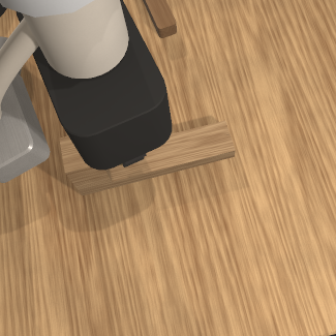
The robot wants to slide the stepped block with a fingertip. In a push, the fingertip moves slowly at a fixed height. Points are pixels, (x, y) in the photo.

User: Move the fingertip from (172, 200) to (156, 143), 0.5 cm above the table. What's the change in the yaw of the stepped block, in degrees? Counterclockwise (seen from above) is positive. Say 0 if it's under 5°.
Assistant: 34
